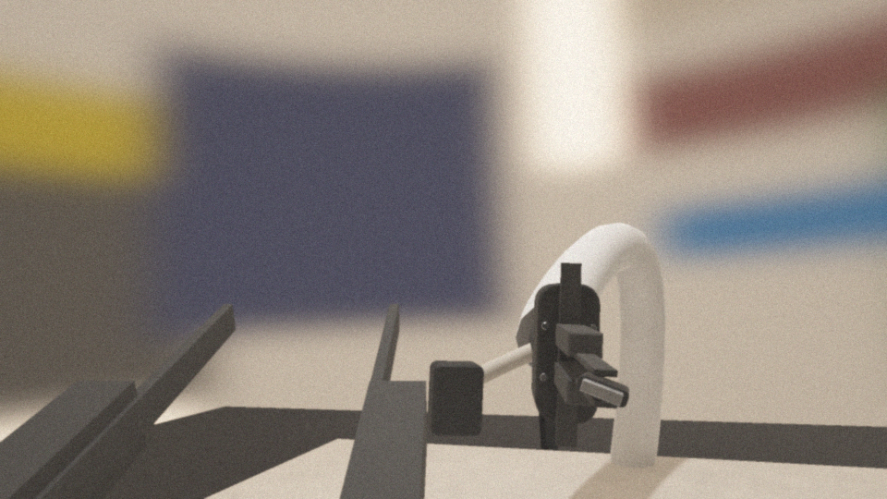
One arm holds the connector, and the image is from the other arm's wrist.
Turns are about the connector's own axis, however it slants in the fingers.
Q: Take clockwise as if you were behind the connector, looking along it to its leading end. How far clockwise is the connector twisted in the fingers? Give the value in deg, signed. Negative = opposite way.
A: -15.9
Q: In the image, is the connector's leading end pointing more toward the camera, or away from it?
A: toward
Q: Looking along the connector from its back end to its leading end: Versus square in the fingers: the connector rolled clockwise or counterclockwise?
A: counterclockwise
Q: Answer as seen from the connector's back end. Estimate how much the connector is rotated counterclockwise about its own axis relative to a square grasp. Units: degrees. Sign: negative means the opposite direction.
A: +15.9
